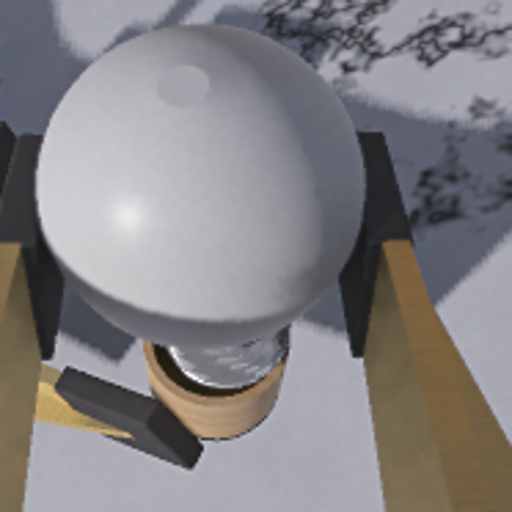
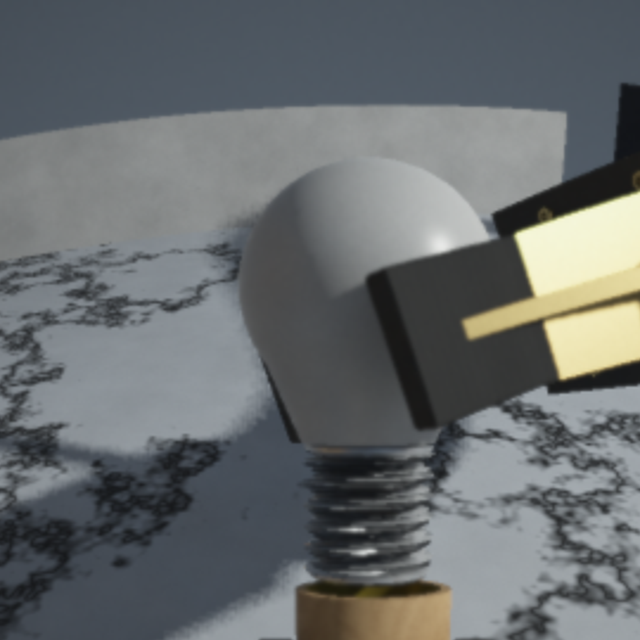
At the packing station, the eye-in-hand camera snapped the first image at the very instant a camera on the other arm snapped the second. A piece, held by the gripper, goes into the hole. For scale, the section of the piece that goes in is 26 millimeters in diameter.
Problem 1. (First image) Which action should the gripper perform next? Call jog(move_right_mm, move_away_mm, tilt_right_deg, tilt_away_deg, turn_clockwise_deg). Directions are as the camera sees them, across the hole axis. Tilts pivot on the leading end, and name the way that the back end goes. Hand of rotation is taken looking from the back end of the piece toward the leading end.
jog(-2.4, 0.1, 6, -2, 0)
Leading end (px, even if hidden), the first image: (228, 332)
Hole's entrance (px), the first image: (216, 336)
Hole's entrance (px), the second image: (373, 587)
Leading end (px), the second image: (368, 572)
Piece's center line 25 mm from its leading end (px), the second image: (368, 446)
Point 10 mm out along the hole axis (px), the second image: (373, 536)
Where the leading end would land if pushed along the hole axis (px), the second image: (368, 585)
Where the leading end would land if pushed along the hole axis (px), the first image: (227, 337)
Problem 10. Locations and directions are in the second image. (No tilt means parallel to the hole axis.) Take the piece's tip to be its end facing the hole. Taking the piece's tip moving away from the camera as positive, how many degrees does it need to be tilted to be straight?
-6°
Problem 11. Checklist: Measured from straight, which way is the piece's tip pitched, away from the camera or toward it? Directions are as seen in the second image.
The tip is pitched 6° away from the camera.
